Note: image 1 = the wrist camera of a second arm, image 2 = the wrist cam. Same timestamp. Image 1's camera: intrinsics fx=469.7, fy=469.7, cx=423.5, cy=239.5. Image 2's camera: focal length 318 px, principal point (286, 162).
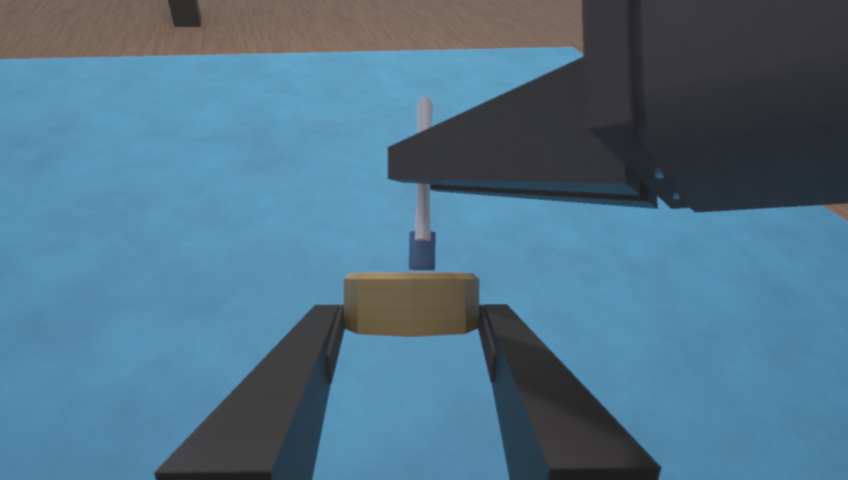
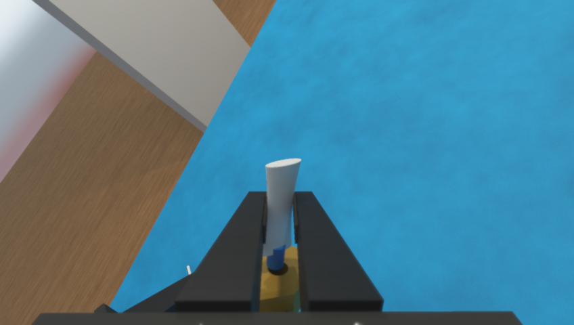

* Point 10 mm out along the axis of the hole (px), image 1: (429, 240)
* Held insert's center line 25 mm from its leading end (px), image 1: (423, 189)
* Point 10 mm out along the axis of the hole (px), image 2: (278, 250)
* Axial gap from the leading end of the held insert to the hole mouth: 0.9 mm
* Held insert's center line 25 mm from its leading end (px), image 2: (279, 218)
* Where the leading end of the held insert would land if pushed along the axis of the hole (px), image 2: (274, 265)
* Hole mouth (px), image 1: (429, 272)
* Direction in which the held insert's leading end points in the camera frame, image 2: [-0.09, 0.92, 0.39]
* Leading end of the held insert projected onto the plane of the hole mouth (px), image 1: (421, 272)
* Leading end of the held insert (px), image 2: (274, 264)
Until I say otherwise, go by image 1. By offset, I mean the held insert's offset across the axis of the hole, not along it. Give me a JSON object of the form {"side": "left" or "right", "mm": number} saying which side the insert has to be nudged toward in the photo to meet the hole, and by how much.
{"side": "right", "mm": 2.2}
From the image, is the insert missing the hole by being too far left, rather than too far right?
Yes
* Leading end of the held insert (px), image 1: (421, 269)
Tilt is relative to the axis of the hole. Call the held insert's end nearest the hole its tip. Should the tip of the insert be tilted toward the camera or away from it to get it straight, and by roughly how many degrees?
Away from the camera, 4°
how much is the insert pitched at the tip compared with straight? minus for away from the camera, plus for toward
+4°
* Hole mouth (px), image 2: (278, 268)
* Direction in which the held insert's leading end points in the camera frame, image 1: [-0.02, 0.99, -0.14]
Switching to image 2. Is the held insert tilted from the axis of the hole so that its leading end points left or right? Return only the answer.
Left
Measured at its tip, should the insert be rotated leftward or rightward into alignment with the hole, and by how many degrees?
Rightward, 3°
